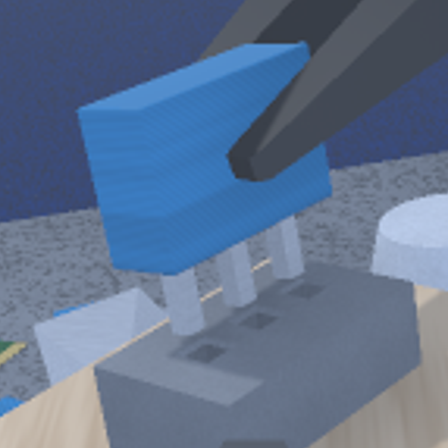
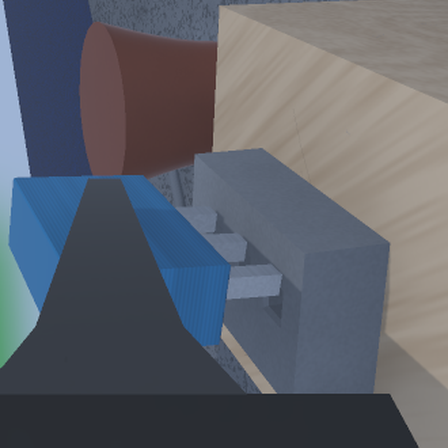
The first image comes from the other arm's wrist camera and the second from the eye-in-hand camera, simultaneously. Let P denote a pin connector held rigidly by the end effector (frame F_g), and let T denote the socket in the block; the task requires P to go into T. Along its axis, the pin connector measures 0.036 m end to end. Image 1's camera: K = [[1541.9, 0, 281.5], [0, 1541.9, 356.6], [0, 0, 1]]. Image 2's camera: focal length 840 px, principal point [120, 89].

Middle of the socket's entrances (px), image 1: [257, 317]
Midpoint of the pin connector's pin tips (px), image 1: [240, 301]
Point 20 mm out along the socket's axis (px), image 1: [239, 197]
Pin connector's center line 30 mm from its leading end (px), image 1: [204, 116]
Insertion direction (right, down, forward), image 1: [0.13, 0.89, 0.45]
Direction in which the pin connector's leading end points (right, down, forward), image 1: [0.17, 0.91, 0.37]
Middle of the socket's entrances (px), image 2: [241, 266]
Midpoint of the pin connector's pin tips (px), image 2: [240, 247]
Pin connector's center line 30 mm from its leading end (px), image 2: [73, 256]
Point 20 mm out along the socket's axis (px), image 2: [133, 280]
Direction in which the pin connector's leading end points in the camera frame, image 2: [0.94, 0.01, 0.33]
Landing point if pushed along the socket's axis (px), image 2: [247, 246]
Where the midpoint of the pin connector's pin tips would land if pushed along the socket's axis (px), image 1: [241, 308]
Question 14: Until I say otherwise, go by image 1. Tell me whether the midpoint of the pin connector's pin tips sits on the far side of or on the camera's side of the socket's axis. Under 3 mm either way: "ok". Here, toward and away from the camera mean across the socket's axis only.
Far side
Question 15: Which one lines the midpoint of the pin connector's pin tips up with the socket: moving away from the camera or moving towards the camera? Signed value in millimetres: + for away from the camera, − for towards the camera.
-4
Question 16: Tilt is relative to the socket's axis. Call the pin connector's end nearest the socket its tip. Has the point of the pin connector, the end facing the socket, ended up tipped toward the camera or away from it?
Toward the camera
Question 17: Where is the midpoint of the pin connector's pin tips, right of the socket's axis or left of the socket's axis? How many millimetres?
Left, 2 mm
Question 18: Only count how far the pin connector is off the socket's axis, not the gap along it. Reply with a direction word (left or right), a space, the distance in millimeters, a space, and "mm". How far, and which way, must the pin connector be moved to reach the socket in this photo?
right 2 mm
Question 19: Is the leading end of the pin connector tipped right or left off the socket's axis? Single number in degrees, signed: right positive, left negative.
2
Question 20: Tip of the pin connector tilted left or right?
Right
